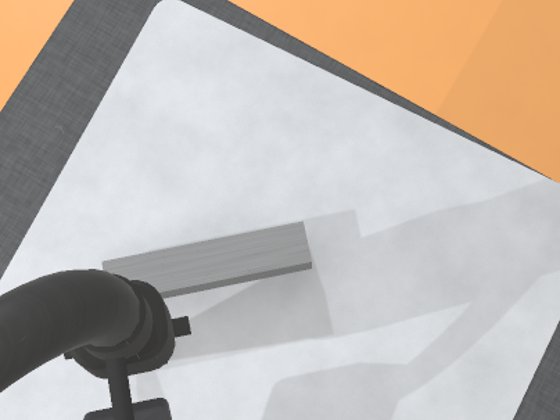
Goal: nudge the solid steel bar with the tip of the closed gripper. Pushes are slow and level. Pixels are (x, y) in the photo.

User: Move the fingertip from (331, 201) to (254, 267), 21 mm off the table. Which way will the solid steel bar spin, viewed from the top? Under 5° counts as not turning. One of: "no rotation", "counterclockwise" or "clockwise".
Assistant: clockwise
